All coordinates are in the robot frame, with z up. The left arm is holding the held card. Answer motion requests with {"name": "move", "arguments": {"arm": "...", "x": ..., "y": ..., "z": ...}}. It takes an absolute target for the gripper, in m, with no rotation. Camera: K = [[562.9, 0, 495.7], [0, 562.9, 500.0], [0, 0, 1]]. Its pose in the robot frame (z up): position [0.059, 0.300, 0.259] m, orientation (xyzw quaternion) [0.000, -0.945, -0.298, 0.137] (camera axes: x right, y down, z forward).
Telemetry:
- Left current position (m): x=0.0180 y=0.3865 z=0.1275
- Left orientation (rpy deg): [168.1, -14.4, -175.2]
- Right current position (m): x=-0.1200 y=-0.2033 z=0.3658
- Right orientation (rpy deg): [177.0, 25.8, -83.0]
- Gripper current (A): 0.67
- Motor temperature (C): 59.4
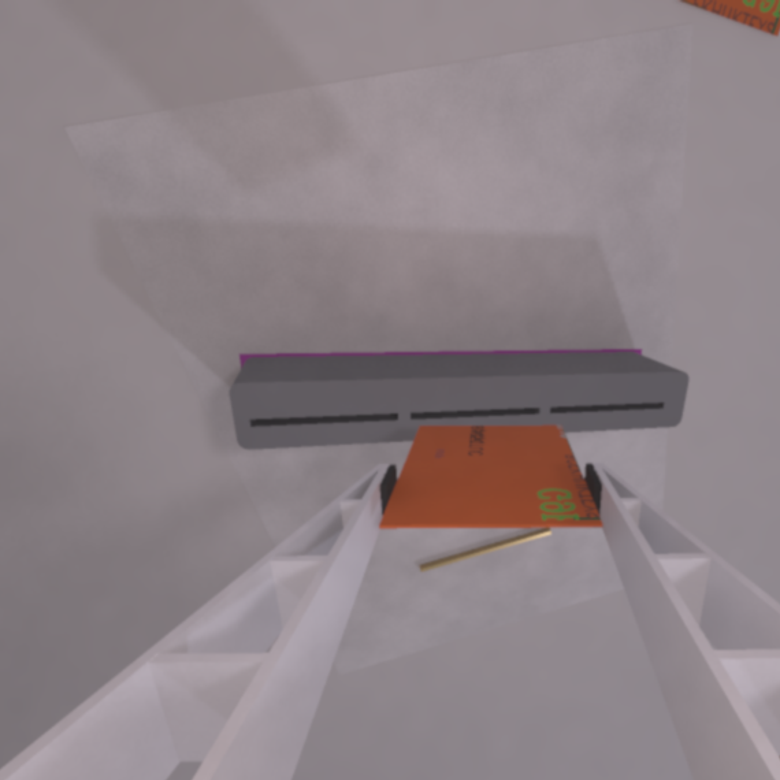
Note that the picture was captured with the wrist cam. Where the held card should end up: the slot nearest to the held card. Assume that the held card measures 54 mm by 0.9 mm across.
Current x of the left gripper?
0.0180
